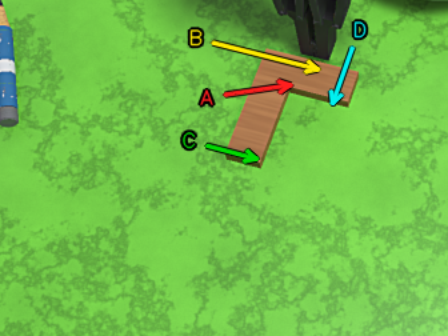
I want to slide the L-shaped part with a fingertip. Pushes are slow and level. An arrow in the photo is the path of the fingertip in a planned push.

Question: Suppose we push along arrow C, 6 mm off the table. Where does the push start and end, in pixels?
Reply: From (207, 145) to (256, 158)

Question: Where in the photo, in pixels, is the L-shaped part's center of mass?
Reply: (283, 98)

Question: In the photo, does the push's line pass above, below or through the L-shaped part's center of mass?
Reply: Below it

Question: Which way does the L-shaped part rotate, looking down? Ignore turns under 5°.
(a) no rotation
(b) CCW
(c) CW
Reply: b
